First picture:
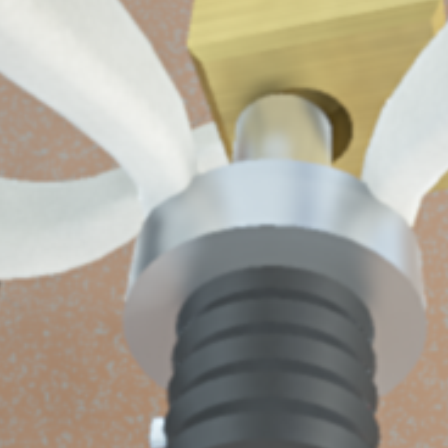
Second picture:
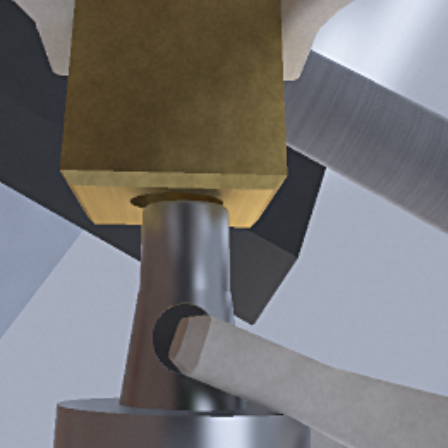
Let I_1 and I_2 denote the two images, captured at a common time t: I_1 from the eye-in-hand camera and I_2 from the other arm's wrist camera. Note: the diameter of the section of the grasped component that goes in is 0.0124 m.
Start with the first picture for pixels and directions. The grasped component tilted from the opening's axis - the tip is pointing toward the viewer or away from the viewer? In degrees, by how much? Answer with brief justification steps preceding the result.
If it were straight, the grasped component would be seen about 37° from end-on
It's seen about 37° from end-on
Its rear end leans 37 - 37 = 0°
Final answer: 0°

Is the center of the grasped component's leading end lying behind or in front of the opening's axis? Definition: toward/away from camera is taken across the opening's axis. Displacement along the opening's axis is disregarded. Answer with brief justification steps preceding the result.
The first picture: tip at (283,131), opening at (301,131)
The second picture: tip at (186,209), opening at (176,202)
Let g be the gap along the axis, d the offset away from the first picture's camera, and s the offset to the right in the first picture
s ≈ -2.4 mm
In the first picture it looks 0.1 mm out along the axis: 0.61 g + 0.79 d + 0.01 s = 0.1
In the second picture it looks 0.8 mm out along the axis: 0.98 g - 0.05 d + 0.2 s = 0.8
Solving: g = 1.3 mm, d = -0.8 mm
Final answer: in front

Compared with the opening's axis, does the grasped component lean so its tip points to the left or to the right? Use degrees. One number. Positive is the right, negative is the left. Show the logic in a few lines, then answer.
Tip at (283,131)
30 mm back along its center line: (276,301)
If it were straight, that would be at (276,301)
The difference has a component of 0.0 px to the right
At about 9.18 px/mm, that's 0.0 / 9.18 = 0.0 mm
Its rear end leans asin(0.0 / 30) = 0° that way
Final answer: 0
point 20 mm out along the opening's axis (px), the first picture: (299,236)
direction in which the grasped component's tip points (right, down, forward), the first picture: [0.01, -0.74, 0.67]
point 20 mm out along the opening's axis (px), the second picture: (173,350)
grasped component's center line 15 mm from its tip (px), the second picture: (184,320)
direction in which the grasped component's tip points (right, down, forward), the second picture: [0.02, -0.93, 0.38]
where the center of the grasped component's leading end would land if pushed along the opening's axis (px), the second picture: (186,200)
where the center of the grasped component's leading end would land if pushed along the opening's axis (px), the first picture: (283,125)

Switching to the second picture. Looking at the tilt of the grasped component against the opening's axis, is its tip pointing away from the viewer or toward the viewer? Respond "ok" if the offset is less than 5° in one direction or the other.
ok
